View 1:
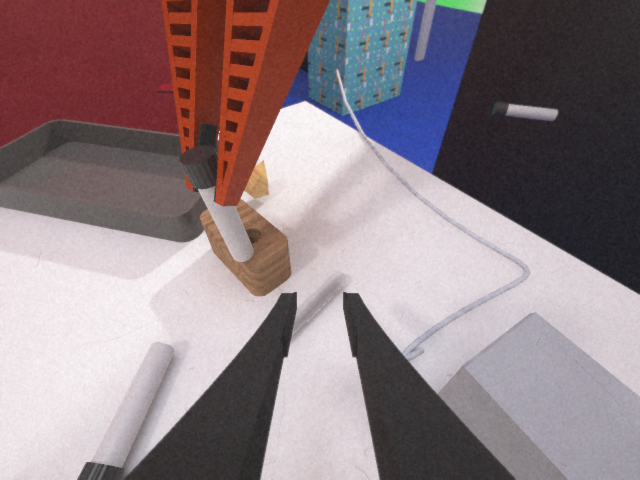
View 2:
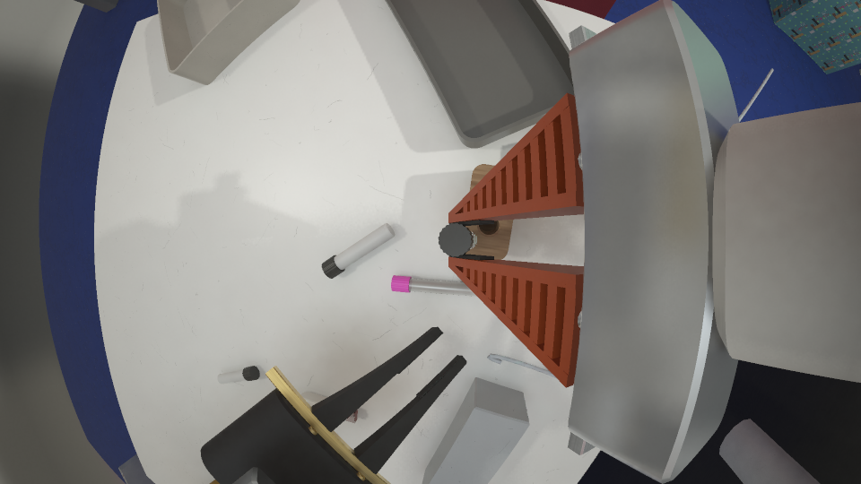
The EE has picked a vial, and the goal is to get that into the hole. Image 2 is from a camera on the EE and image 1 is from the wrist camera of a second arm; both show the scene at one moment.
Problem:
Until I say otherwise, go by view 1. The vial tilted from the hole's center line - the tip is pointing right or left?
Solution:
right
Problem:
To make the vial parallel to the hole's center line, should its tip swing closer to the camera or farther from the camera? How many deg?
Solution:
farther, 3°
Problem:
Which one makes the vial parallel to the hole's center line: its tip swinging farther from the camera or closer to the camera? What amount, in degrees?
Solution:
farther, 3°
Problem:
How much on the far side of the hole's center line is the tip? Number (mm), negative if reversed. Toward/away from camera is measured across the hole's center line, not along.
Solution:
-14.1
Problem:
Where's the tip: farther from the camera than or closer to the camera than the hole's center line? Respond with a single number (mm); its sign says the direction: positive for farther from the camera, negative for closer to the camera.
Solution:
-14.1
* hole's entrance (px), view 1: (250, 234)
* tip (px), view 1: (243, 254)
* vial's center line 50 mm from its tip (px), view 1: (205, 172)
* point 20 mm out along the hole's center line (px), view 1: (243, 206)
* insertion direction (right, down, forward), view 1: [0.00, 0.68, 0.73]
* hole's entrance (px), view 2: (489, 224)
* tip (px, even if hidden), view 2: (468, 239)
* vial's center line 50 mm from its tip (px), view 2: (457, 239)
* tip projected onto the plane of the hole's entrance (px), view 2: (468, 239)
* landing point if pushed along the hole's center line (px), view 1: (244, 255)
